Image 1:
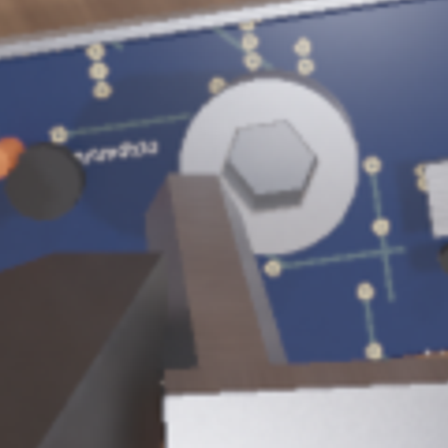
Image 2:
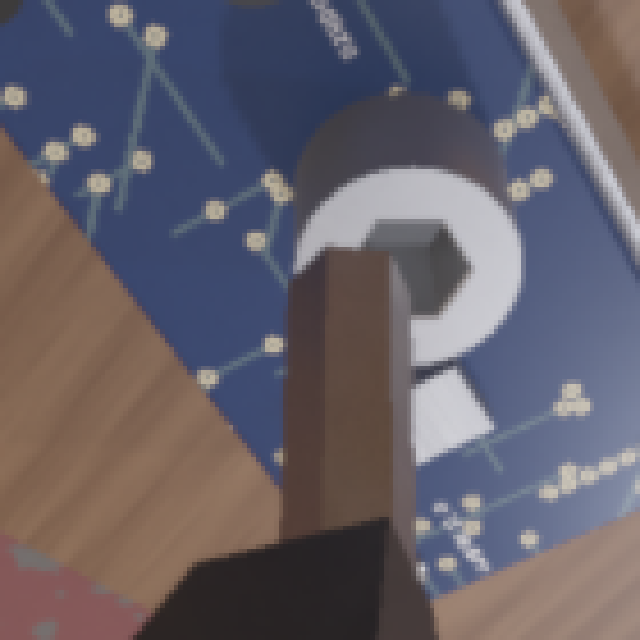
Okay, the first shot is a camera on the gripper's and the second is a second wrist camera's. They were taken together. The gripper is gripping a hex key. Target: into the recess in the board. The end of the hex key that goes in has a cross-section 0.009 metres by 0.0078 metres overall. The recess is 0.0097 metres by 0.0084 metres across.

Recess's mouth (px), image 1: (268, 168)
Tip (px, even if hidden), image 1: (192, 212)
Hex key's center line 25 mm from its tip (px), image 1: (210, 299)
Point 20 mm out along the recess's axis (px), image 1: (258, 203)
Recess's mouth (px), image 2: (408, 270)
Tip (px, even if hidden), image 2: (350, 284)
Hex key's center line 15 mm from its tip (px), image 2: (349, 439)
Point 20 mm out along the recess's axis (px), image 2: (424, 426)
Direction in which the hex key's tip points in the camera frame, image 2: [-0.02, -0.82, 0.58]
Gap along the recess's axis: 10 mm
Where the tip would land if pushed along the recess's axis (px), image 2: (345, 210)
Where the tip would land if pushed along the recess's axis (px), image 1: (202, 194)

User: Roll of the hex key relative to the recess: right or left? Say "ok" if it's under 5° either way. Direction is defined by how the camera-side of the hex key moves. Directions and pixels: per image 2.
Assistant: Right

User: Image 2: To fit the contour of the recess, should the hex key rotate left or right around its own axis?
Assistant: Left

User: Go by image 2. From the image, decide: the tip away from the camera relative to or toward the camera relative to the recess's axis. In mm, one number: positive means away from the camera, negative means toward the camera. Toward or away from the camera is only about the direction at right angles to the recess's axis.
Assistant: -6

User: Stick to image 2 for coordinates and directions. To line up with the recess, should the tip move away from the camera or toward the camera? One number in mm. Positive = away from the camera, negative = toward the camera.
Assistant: +6

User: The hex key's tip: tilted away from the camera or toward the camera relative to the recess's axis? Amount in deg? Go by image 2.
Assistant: 10° toward

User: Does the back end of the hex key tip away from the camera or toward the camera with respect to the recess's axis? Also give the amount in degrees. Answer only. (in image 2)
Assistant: 10° away

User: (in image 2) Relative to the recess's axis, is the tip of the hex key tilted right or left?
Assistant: Right

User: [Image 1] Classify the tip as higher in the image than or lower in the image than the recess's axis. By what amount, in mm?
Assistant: 3 mm lower

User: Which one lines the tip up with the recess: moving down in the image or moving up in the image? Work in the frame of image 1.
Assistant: Up
